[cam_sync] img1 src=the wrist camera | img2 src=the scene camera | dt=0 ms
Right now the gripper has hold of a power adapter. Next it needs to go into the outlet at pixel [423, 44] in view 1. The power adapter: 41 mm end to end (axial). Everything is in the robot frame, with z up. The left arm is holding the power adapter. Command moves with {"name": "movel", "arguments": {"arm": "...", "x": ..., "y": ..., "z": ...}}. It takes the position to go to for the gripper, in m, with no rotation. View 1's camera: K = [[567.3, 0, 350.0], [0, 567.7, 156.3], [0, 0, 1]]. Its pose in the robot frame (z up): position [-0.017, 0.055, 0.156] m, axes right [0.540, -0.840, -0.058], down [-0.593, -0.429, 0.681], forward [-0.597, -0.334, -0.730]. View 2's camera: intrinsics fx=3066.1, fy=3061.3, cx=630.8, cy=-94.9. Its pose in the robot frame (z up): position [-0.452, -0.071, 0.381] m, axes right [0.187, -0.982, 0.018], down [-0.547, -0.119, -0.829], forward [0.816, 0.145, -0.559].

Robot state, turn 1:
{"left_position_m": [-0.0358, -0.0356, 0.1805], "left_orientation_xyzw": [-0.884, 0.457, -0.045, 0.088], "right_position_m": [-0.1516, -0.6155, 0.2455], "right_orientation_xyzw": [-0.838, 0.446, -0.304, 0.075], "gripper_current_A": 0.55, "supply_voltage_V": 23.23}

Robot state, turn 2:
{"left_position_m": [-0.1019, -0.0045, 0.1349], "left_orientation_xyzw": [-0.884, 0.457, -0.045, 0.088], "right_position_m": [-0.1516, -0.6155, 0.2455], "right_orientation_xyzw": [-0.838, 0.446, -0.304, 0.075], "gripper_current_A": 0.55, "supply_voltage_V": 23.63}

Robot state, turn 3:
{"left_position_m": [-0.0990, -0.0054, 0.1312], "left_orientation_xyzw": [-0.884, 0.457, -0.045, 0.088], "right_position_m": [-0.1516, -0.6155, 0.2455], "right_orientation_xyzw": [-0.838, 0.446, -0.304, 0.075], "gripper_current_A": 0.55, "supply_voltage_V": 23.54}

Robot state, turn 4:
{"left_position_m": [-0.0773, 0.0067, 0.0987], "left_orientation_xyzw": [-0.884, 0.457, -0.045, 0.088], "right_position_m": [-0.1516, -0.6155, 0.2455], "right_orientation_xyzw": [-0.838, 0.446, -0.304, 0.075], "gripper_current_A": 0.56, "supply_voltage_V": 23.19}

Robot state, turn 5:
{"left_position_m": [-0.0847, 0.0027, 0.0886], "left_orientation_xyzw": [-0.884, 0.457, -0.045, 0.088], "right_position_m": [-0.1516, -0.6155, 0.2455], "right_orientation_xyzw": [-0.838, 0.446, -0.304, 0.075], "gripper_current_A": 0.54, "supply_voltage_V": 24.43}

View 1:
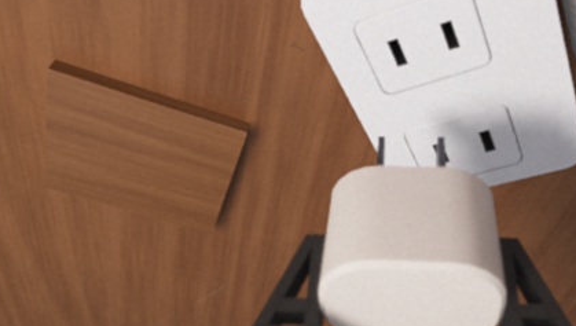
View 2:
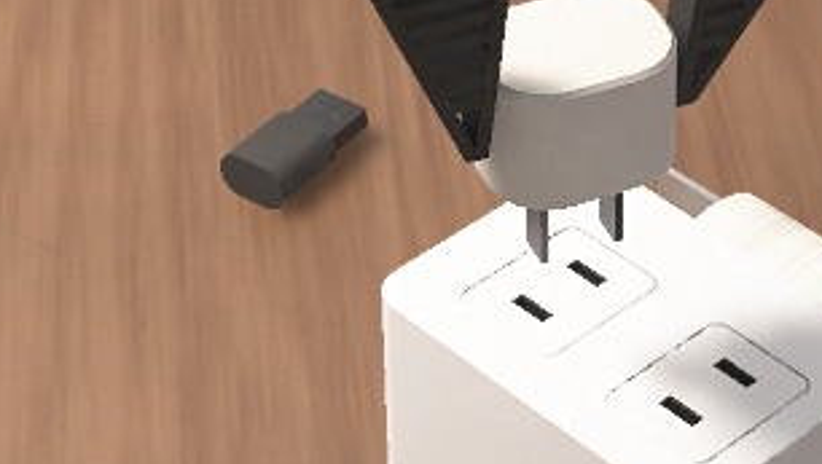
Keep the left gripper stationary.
{"name": "movel", "arguments": {"arm": "left", "x": -0.0847, "y": 0.0027, "z": 0.0886}}
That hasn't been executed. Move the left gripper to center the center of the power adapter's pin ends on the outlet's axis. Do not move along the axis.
{"name": "movel", "arguments": {"arm": "left", "x": -0.0727, "y": 0.0075, "z": 0.0886}}
